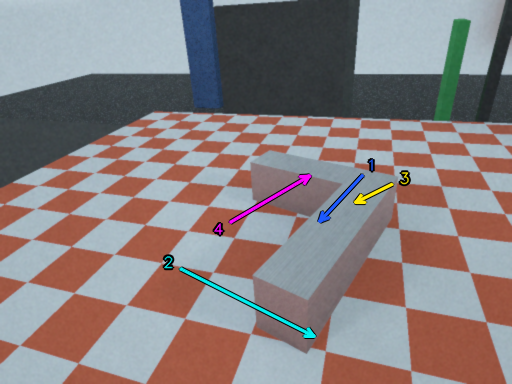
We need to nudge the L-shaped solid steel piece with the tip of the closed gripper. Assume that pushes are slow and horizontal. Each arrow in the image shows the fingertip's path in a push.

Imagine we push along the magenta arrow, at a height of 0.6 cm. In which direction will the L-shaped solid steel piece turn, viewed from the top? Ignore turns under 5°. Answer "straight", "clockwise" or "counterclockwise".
clockwise
